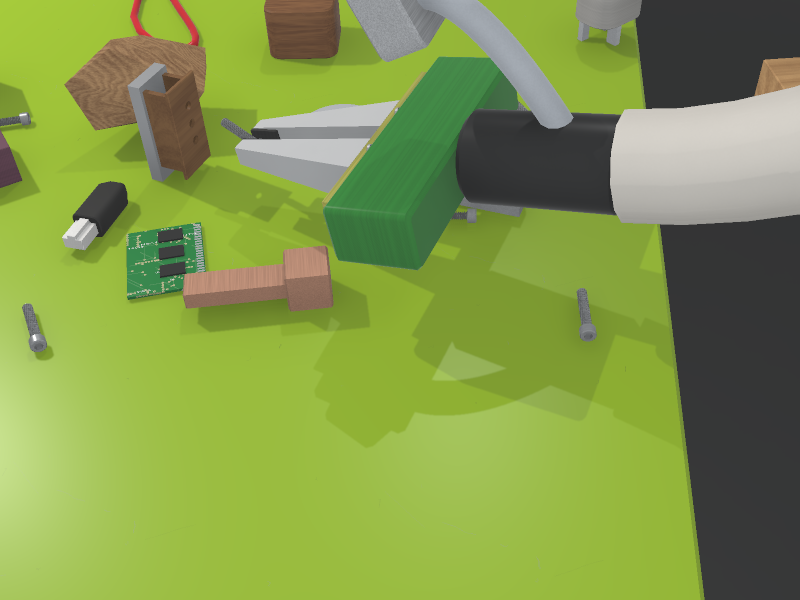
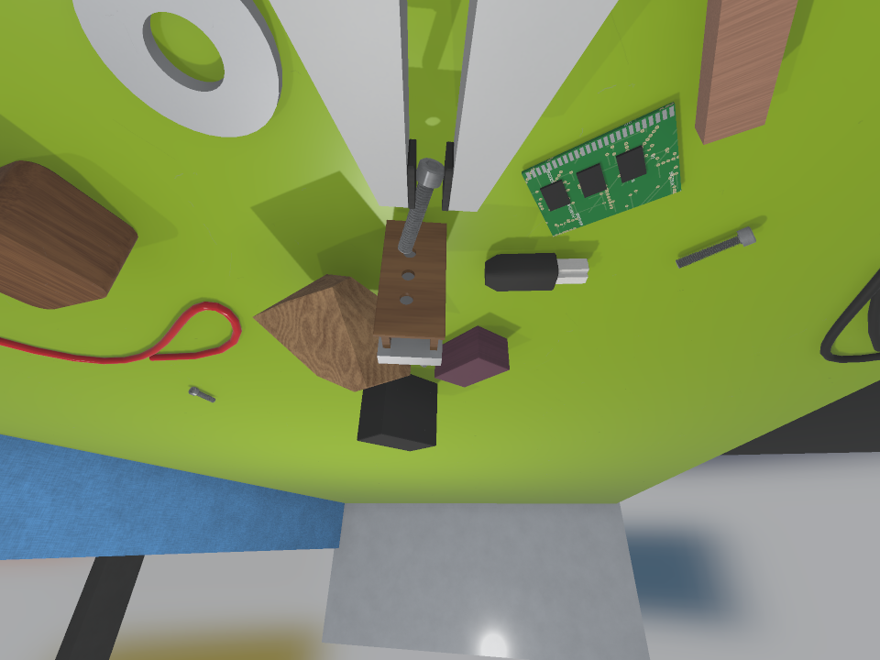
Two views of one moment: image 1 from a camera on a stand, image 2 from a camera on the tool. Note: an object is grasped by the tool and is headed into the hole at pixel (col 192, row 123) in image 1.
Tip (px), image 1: (223, 121)
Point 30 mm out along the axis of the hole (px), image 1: (239, 133)
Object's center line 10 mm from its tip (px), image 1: (236, 130)
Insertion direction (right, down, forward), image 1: [-0.92, -0.25, 0.30]
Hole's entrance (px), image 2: (408, 274)
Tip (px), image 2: (404, 249)
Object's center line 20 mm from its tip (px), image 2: (422, 197)
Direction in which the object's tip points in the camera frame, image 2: [-0.33, 0.61, 0.72]
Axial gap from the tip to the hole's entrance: 20.9 mm
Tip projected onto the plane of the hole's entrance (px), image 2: (405, 285)
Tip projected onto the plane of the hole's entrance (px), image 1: (190, 114)

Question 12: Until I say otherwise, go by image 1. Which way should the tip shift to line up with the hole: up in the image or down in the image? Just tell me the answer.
Down

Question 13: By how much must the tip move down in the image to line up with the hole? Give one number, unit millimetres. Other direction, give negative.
+4.6

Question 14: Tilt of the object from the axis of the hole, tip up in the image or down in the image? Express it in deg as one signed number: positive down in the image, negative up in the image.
-18

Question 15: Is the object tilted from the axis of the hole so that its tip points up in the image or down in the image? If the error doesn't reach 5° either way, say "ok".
Up

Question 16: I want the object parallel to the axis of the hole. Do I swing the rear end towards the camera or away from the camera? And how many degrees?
5° away

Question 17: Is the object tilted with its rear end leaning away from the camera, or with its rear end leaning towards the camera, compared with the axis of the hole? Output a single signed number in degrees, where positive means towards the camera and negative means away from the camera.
+5

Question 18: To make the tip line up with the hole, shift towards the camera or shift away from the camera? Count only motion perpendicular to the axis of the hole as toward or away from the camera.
Away

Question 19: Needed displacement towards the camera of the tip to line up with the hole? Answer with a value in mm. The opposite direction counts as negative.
-2.8

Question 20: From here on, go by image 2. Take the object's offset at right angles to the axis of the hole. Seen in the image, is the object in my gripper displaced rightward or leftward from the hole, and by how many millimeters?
Leftward, 1.1 mm

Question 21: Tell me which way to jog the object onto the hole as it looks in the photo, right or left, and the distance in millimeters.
Right, 1.1 millimeters

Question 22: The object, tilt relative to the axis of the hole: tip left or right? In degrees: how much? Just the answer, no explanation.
16° left

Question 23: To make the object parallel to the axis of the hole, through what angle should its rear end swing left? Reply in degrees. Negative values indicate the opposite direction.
+16
